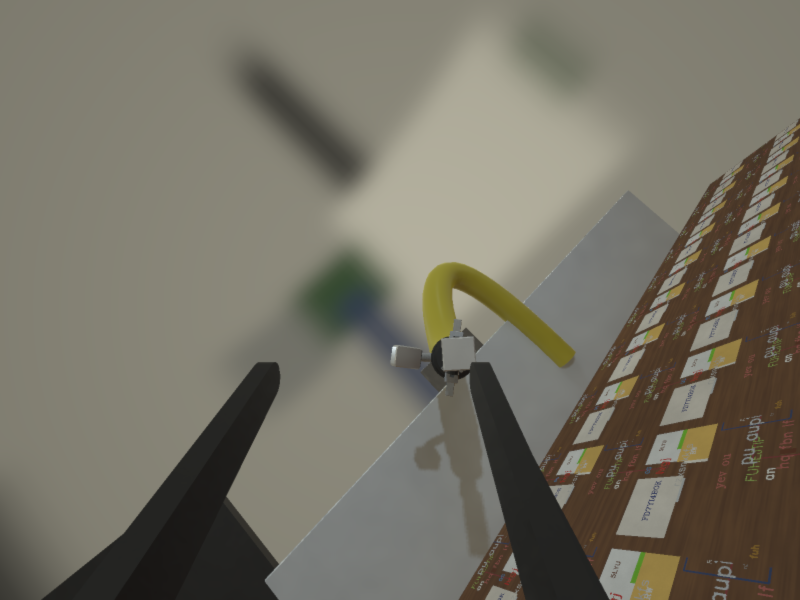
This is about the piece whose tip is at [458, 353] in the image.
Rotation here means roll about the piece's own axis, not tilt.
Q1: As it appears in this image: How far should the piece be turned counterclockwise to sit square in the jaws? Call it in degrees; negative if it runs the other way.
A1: -11
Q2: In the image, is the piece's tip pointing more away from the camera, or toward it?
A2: Toward
